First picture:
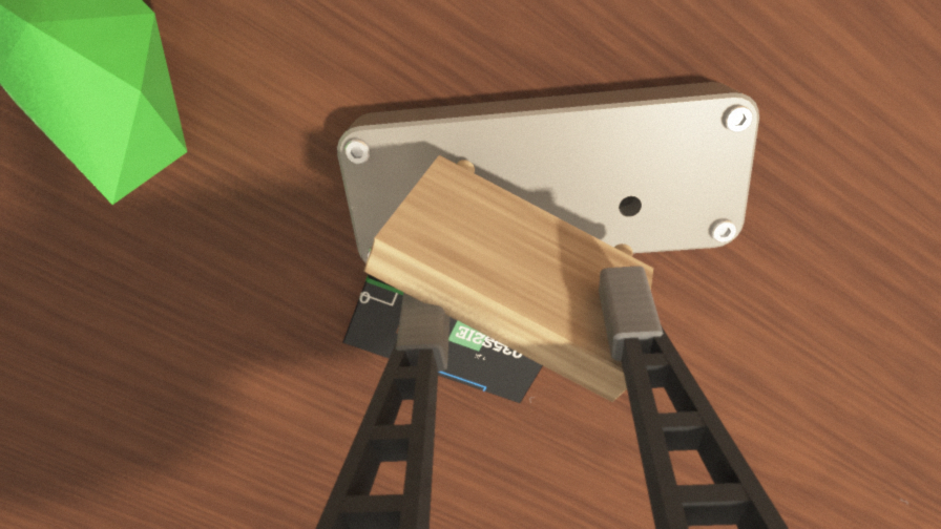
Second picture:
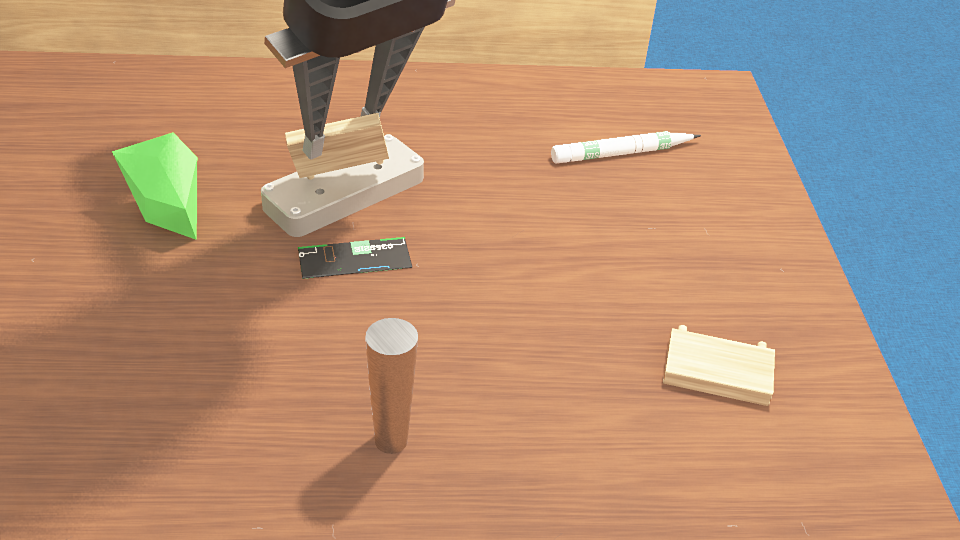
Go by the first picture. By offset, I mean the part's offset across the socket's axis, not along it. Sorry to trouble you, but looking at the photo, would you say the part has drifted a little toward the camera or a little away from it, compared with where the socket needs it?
toward
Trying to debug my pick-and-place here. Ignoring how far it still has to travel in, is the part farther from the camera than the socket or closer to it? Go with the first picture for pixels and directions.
Closer
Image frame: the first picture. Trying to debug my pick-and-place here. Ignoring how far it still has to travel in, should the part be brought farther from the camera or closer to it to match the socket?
Farther
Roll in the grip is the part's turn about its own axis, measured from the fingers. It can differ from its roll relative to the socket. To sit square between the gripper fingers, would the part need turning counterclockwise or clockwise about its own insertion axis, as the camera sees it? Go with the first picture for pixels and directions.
Counterclockwise
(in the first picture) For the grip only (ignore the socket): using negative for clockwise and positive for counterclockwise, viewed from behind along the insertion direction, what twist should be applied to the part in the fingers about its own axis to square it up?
28°
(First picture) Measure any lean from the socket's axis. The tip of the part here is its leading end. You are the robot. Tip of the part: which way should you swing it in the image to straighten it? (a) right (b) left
b
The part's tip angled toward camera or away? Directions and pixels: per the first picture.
toward
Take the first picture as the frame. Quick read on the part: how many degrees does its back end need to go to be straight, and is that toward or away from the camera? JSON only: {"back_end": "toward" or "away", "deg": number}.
{"back_end": "toward", "deg": 7}
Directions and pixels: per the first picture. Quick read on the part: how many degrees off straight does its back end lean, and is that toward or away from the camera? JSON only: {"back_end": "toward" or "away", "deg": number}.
{"back_end": "away", "deg": 7}
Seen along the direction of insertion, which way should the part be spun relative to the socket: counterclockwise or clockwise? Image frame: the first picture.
It should be spun counterclockwise.
